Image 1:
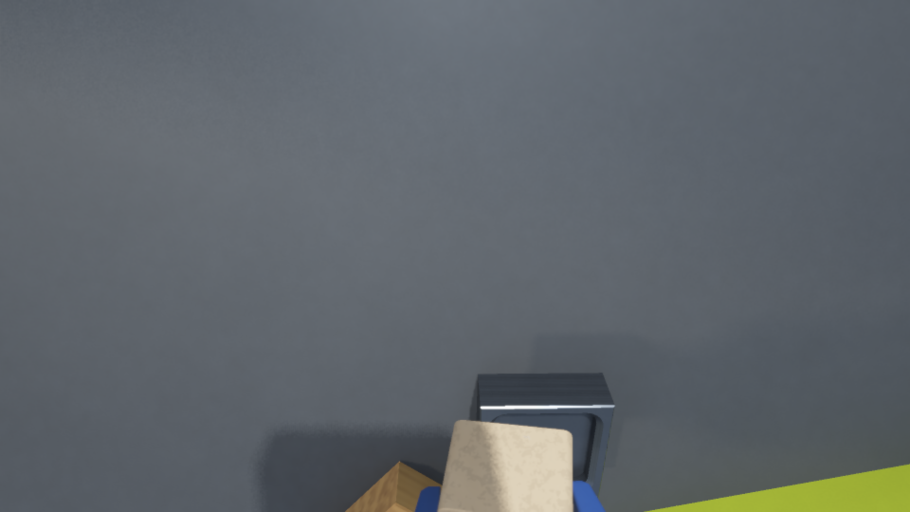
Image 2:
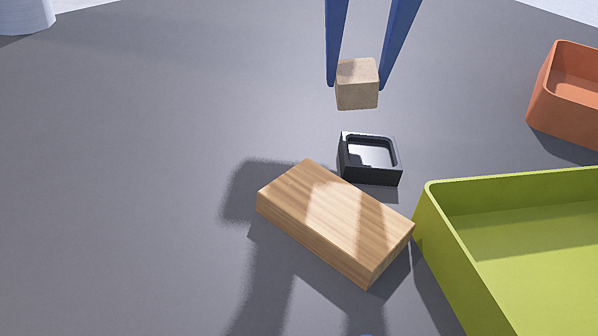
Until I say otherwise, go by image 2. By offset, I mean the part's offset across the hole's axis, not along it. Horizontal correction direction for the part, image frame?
right
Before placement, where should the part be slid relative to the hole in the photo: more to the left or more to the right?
It should be slid more to the right.
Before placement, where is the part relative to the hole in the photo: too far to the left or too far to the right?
It's too far to the left.
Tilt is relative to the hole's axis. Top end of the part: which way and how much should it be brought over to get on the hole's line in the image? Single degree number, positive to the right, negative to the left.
8°
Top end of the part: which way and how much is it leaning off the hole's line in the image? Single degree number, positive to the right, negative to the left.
-8°
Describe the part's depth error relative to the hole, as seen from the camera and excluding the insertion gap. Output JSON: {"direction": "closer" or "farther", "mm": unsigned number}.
{"direction": "farther", "mm": 22}
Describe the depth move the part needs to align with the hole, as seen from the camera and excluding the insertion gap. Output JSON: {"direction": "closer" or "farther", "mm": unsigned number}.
{"direction": "closer", "mm": 22}
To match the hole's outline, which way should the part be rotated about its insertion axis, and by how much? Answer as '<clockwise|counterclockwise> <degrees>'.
clockwise 2
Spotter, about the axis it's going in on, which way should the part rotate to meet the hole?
Clockwise
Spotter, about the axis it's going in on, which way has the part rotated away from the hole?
Counterclockwise
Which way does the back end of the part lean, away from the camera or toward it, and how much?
Toward the camera, 10 degrees.
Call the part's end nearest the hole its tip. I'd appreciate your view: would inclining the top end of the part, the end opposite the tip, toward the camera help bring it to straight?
No
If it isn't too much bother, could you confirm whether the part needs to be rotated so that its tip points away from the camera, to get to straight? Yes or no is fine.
No
